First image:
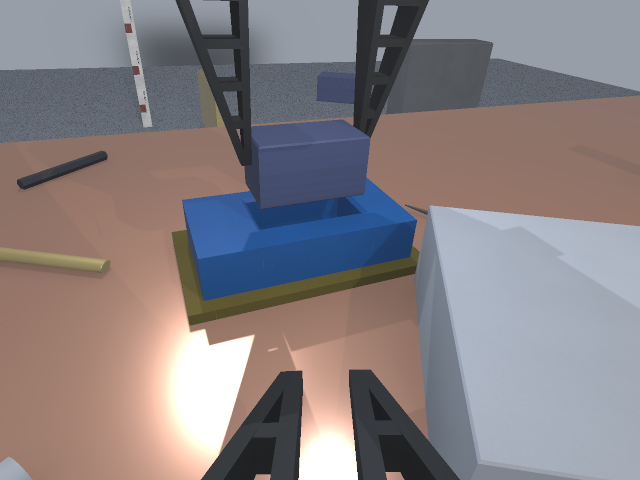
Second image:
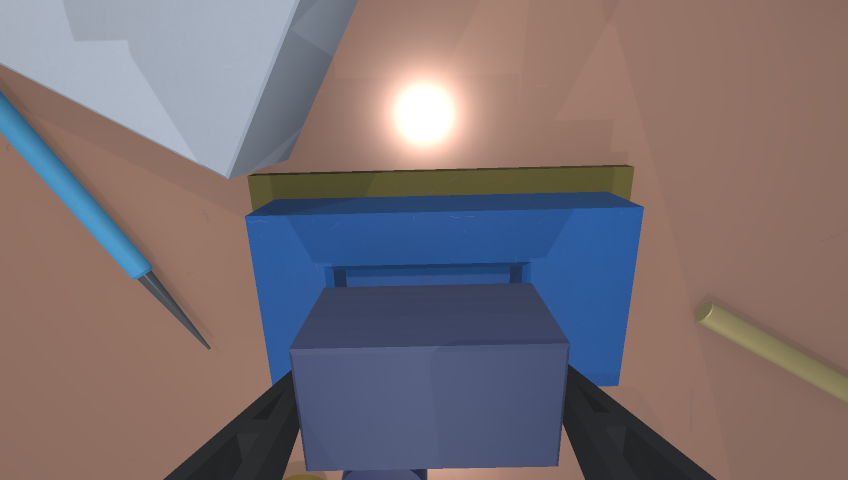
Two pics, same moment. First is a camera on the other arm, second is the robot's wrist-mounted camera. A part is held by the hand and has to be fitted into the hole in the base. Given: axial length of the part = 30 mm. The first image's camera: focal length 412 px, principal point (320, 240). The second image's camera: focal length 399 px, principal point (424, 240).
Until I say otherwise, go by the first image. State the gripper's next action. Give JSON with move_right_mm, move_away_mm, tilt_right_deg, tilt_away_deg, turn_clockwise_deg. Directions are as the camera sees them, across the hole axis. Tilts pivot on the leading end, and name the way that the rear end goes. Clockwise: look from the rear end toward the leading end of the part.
{"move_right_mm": -0.2, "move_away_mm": 0.2, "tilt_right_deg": 0, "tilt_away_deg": 0, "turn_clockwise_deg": 0}
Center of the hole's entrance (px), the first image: (303, 205)
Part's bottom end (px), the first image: (304, 189)
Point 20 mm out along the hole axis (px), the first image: (304, 169)
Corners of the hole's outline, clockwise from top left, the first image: (245, 199), (338, 186), (362, 210), (260, 227)
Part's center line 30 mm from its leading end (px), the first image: (305, 132)
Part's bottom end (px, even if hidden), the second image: (428, 334)
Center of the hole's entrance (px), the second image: (428, 319)
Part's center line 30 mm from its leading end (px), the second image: (430, 412)
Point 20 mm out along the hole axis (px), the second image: (429, 358)
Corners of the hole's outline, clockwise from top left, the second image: (331, 272), (524, 268), (519, 362), (341, 365)
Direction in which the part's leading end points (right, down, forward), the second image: [0.00, -0.30, 0.95]
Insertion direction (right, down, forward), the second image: [0.00, -0.30, 0.95]
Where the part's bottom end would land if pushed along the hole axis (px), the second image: (428, 318)
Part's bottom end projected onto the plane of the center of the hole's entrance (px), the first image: (303, 205)
